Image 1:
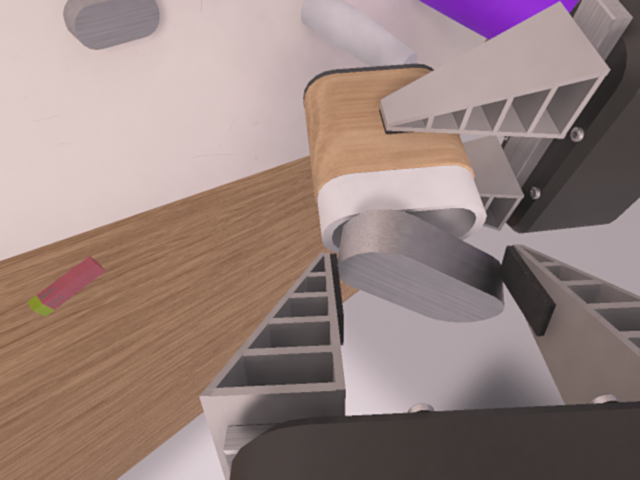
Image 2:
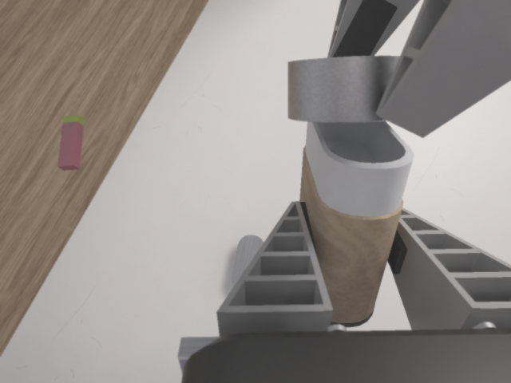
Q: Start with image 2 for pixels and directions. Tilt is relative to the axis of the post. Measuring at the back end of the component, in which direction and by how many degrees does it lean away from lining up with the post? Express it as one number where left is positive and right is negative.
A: +5.4°
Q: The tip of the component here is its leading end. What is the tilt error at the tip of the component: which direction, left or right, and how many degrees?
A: Right, 5.4°
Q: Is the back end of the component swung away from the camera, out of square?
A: Yes
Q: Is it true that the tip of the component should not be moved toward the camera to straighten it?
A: Yes
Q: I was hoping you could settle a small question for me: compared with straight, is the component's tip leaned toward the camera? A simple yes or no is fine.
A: Yes
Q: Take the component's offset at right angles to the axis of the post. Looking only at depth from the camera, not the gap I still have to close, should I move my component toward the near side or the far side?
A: Toward the far side.
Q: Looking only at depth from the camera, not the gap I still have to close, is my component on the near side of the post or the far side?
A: It's on the near side.
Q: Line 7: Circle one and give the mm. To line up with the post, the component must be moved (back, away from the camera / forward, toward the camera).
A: Back, away from the camera, 5.8 mm
